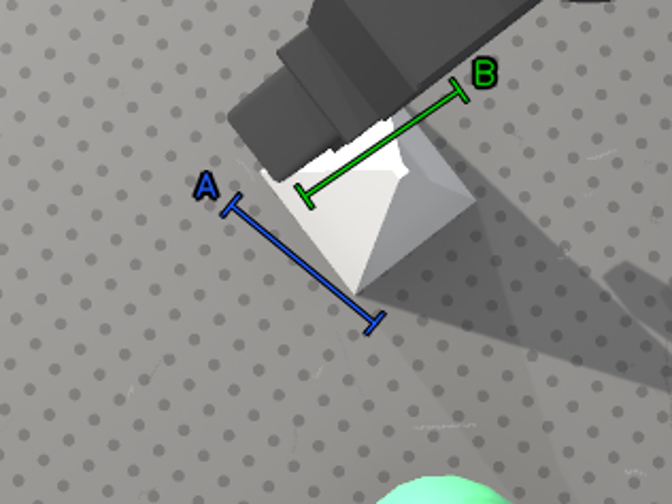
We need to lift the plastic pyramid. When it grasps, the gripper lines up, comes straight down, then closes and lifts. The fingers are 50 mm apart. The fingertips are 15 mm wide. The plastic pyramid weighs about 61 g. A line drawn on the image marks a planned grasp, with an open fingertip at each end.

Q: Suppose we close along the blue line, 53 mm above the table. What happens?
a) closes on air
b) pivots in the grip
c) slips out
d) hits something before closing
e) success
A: a
